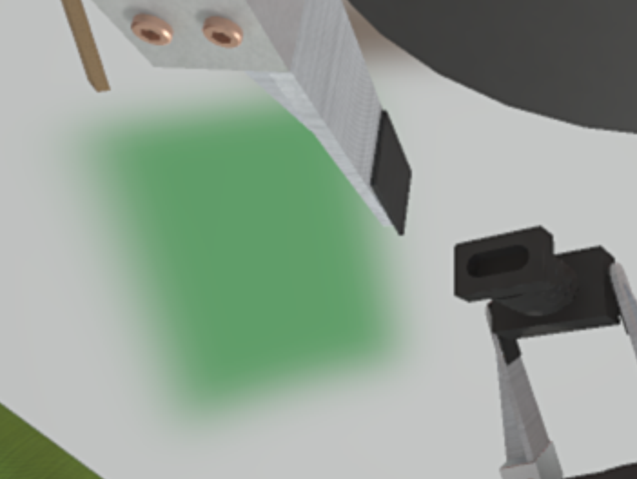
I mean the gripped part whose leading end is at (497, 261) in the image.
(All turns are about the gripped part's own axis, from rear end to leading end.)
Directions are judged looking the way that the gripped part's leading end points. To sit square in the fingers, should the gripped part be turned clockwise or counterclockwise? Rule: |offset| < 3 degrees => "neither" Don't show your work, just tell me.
Clockwise
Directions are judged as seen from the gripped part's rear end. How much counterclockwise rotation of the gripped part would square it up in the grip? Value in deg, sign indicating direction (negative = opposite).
-7
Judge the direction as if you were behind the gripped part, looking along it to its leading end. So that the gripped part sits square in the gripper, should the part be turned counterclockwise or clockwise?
Clockwise
